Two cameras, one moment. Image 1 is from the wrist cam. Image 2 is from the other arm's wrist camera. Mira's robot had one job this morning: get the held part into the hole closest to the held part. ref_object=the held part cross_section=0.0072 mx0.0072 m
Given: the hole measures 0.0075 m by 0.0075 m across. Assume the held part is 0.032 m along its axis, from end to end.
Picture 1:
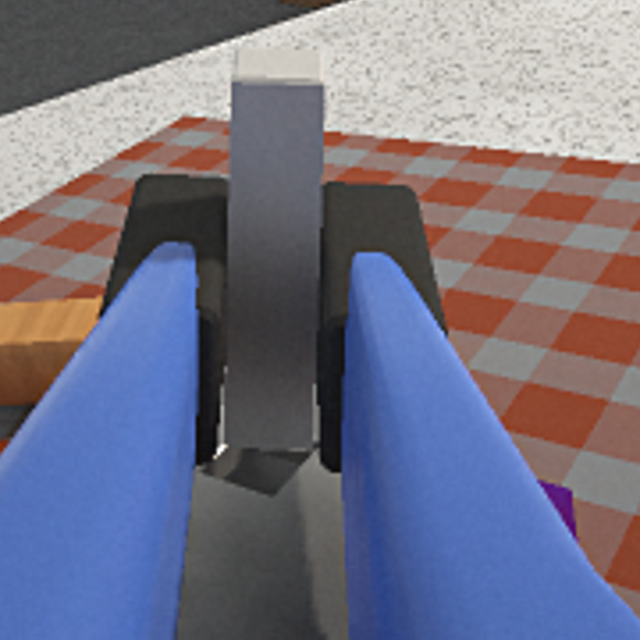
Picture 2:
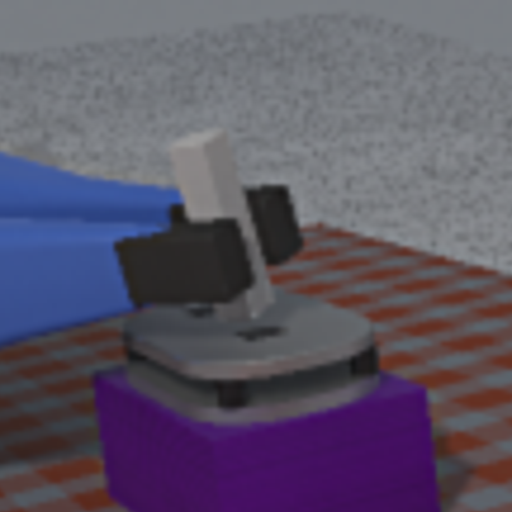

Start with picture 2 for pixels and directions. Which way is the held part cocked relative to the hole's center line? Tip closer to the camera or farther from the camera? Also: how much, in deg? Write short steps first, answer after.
If it were straight, the held part would be seen about 77° from end-on
It's seen about 73° from end-on
Its tail end leans 77 - 73 = 4° closer to the camera, so its tip points farther from the camera
Answer: 4 deg farther

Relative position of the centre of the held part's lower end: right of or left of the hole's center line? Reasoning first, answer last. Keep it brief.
Tip at (246, 311), hole at (261, 332)
Gap along the axis ≈ 3.9 mm
Pushed straight in, it lands at (249, 334)
Its miss has a component of 12.5 px left
Scale that way ≈ 5.88 px/mm
Offset = 12.5 / 5.88 = 2.1 mm
Answer: left

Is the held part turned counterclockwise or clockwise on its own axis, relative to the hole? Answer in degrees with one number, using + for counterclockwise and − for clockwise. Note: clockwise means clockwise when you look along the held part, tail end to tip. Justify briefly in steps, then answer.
Across its tip, its midline runs from (229, 312) to (264, 311)
Matched to the hole, that would run from (238, 308) to (255, 315)
So it's rolled about 32° counterclockwise
Answer: 32
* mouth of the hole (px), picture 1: (259, 456)
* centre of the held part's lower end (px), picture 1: (268, 422)
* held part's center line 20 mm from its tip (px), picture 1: (275, 198)
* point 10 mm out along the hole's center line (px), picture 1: (244, 344)
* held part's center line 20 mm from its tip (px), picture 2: (215, 202)
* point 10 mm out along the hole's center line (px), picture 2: (254, 275)
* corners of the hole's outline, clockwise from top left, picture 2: (233, 333), (272, 324), (290, 331), (250, 340)
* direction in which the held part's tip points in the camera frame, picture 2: [0.26, 0.94, 0.24]
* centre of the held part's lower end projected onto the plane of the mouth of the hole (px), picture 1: (274, 467)

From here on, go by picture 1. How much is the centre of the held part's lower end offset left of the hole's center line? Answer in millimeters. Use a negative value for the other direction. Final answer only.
-1.2
